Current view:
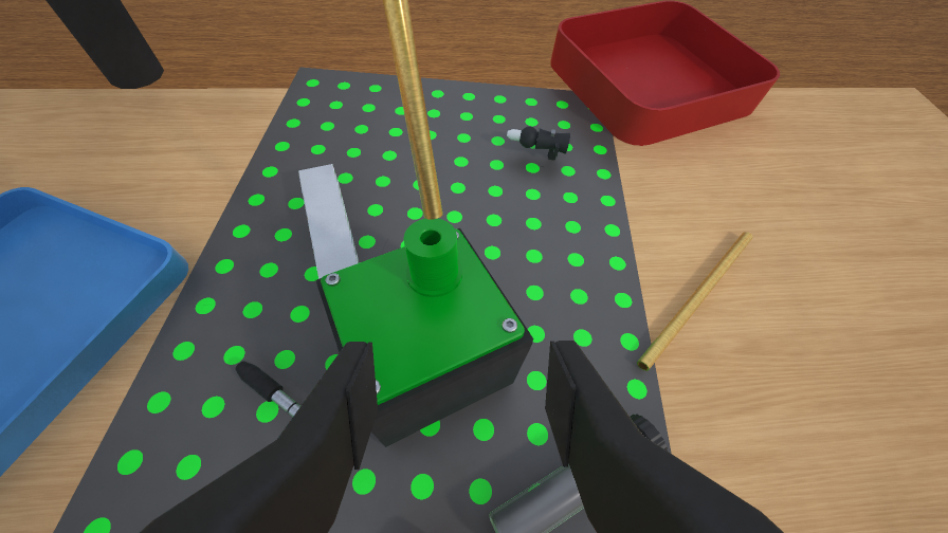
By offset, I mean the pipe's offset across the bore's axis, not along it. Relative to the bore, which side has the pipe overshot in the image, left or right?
Right
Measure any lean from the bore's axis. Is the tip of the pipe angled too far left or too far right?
Too far right
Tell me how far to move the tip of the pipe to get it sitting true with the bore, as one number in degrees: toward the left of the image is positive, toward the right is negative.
4°
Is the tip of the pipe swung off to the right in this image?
Yes.
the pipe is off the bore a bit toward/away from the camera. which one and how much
away, 1.8 mm
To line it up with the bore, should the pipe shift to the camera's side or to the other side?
the camera's side
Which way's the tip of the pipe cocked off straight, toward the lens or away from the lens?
Toward
